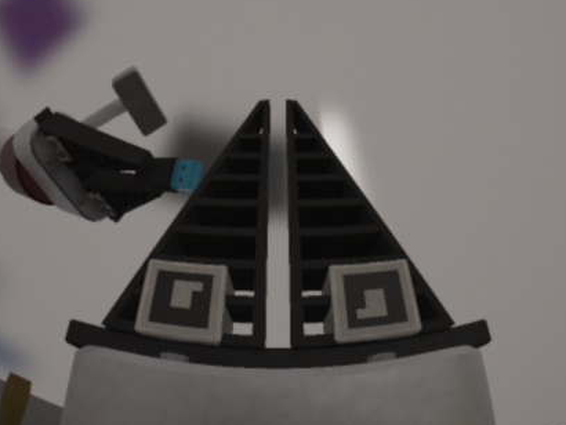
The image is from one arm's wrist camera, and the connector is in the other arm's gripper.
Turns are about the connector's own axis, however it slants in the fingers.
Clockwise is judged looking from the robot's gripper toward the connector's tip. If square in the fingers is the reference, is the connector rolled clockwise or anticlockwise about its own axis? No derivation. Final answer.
clockwise
